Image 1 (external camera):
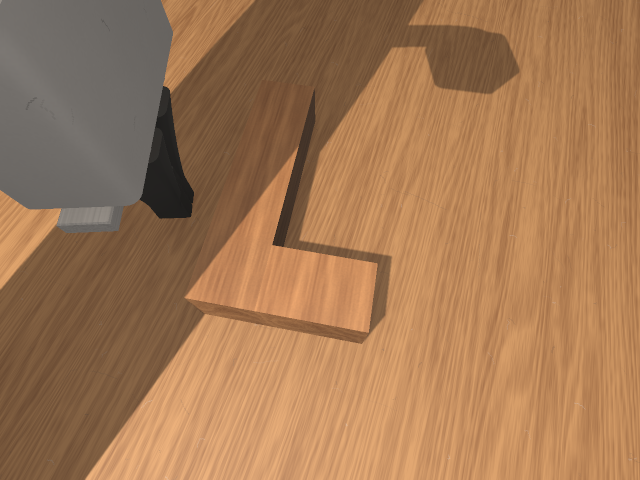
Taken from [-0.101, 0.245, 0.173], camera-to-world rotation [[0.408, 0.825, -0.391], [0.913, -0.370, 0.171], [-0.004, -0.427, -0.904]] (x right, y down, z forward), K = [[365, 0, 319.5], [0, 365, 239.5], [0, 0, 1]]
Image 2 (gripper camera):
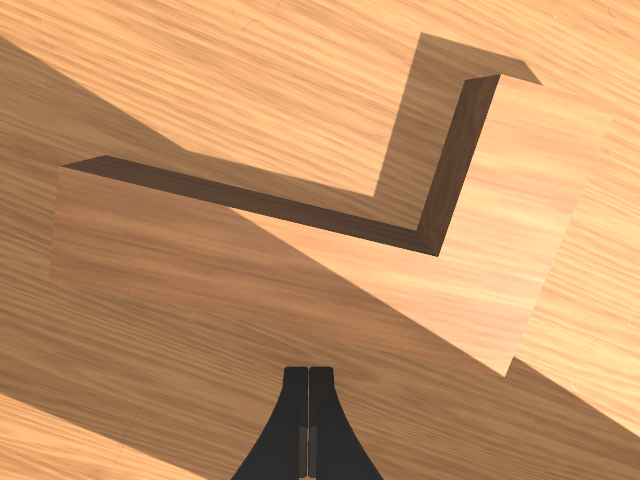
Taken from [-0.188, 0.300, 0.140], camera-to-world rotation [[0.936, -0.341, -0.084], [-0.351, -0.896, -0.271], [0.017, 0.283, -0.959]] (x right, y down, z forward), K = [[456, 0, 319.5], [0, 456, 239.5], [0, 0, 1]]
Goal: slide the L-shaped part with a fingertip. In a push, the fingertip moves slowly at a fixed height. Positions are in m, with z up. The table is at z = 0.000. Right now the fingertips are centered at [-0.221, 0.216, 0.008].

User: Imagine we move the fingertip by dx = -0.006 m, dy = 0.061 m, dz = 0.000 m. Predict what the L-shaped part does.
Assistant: It slides, and turns clockwise by about 20° (seen from above).

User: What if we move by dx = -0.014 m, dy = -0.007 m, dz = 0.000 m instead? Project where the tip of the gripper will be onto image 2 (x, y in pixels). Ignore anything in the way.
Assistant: [275, 418]
